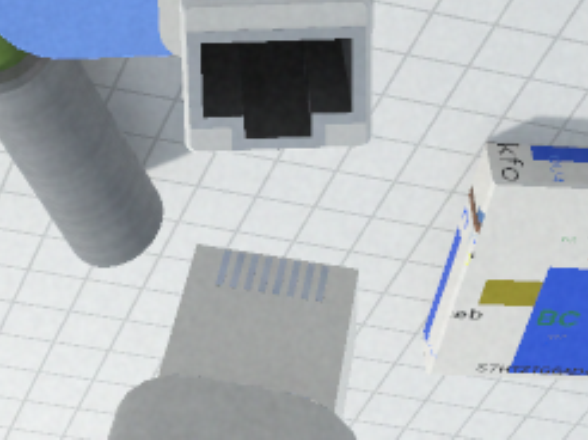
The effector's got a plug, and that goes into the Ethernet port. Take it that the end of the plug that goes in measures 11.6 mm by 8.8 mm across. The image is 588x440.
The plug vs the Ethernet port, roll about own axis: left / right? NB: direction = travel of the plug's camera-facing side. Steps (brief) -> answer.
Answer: Across its tip, its midline runs from (197, 278) to (357, 303)
Matched to the Ethernet port, that would run from (197, 280) to (357, 301)
So it's rolled about 2° right
Answer: right
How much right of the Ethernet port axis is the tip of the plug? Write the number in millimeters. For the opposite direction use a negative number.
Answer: -1.6
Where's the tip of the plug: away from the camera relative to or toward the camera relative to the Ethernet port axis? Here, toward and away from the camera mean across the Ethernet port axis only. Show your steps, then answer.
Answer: Tip at (276, 290), Ethernet port at (277, 78)
Gap along the axis ≈ 18.2 mm
Pushed straight in, it lands at (262, 131)
Its miss has a component of 51.5 px away from the camera
Scale that way ≈ 10.43 px/mm
Offset = 51.5 / 10.43 = 4.9 mm
Answer: away
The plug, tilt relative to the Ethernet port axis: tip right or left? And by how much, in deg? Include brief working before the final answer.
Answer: Tip at (276, 290)
10 mm back along its center line: (252, 395)
If it were straight, that would be at (286, 397)
The difference has a component of 33.4 px left
At about 15.01 px/mm, that's 33.4 / 15.01 = 2.2 mm
Its rear end leans asin(2.2 / 10) = 13° that way, so its tip points right
Answer: right, 13 degrees
